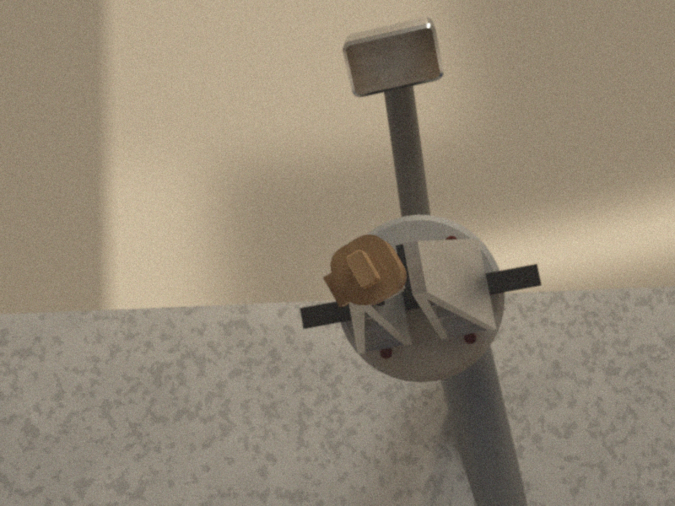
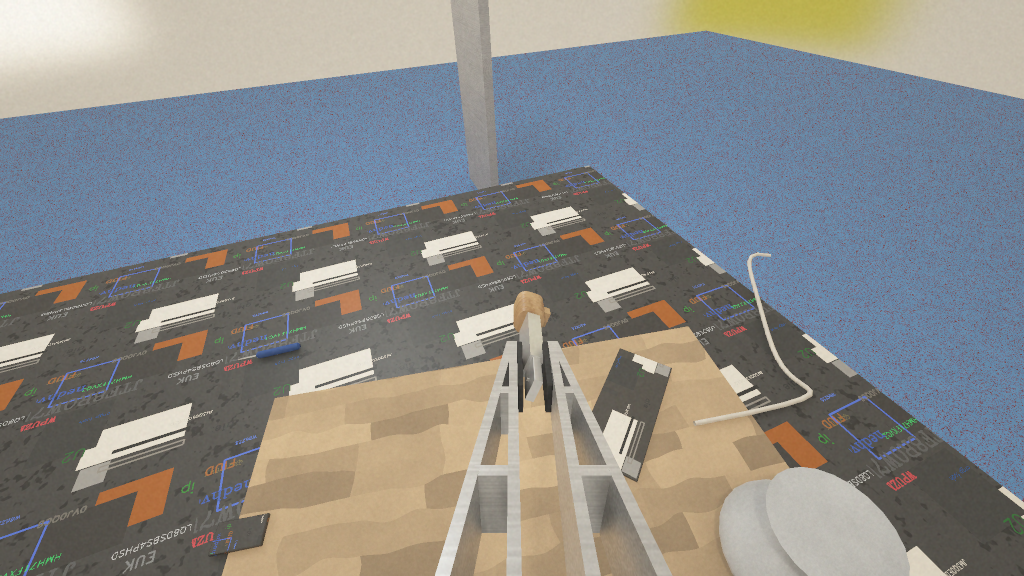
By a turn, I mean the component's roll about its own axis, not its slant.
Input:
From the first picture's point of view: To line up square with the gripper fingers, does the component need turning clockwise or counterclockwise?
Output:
clockwise
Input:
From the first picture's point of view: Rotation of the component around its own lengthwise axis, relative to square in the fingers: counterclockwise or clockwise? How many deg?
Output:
19 deg counterclockwise
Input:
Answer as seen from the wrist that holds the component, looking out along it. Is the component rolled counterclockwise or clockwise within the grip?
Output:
clockwise
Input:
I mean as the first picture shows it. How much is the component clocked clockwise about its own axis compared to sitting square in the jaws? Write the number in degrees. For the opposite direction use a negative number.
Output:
-19
